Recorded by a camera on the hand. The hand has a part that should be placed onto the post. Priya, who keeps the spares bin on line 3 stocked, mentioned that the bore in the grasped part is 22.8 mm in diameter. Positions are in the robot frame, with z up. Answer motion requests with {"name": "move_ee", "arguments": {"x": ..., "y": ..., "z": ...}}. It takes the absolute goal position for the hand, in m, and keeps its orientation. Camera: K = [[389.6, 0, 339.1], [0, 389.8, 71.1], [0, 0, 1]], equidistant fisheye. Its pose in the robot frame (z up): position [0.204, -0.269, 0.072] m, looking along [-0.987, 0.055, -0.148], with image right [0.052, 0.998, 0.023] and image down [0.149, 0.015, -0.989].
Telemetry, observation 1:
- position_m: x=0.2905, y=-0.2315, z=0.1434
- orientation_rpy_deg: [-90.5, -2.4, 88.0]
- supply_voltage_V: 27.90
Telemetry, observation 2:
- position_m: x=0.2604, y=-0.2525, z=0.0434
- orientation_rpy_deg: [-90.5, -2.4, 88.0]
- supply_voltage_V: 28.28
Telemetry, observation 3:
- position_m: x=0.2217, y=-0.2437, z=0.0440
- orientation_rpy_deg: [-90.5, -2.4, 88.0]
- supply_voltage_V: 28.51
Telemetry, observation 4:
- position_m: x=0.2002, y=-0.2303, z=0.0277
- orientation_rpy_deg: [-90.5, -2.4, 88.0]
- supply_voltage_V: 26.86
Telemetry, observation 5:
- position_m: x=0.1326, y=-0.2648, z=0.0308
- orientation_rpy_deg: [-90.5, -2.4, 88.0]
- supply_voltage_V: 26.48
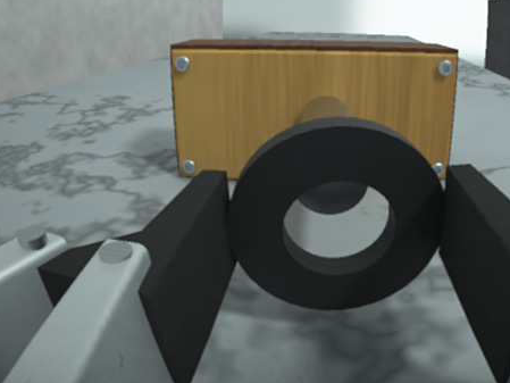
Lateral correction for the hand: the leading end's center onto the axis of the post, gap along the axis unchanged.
{"name": "move_ee", "arguments": {"x": 0.1326, "y": -0.2656, "z": 0.0303}}
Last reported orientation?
[-90.5, -2.4, 88.0]
